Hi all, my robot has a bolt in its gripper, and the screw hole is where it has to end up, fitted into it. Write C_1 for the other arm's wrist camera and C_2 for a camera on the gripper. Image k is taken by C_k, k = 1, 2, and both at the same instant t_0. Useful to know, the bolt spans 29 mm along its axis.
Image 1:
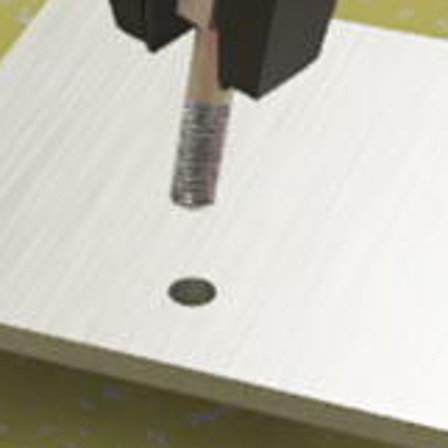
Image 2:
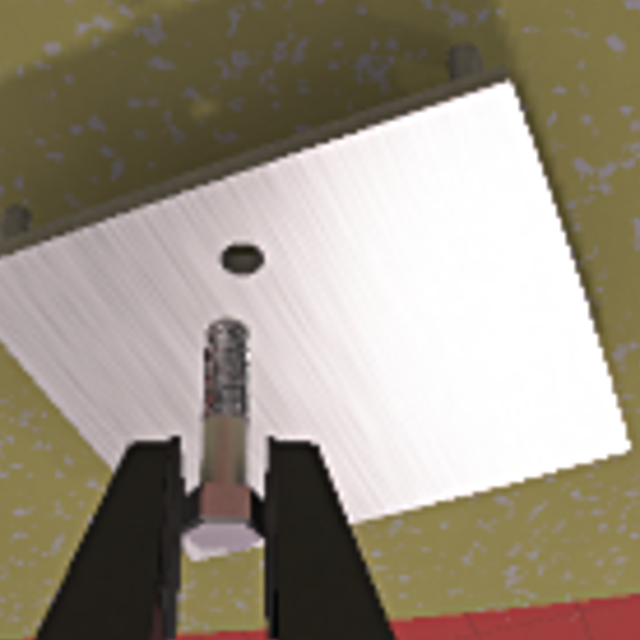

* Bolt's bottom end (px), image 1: [191, 200]
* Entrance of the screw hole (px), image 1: [192, 291]
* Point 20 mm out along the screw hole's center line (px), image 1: [194, 158]
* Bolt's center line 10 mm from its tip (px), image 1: [204, 125]
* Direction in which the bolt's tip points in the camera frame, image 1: [-0.13, 0.84, 0.52]
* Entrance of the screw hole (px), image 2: [242, 259]
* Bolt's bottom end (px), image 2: [228, 329]
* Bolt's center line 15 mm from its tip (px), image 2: [225, 432]
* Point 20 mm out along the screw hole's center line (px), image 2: [239, 365]
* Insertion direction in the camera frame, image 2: [0.00, -0.69, 0.73]
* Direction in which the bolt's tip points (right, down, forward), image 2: [0.01, -0.81, 0.58]
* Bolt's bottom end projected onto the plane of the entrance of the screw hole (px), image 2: [231, 249]
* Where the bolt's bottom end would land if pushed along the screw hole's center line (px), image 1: [190, 303]

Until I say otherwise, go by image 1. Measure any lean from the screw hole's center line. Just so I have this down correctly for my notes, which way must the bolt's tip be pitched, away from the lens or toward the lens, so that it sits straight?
Away

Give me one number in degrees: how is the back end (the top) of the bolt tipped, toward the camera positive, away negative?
-8°

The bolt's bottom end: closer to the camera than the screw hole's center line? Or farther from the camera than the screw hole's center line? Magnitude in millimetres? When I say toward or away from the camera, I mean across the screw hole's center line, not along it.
2 mm closer

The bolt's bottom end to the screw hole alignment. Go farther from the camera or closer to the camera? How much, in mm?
2 mm farther

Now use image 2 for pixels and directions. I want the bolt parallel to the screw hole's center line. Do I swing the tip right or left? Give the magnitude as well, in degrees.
0 degrees
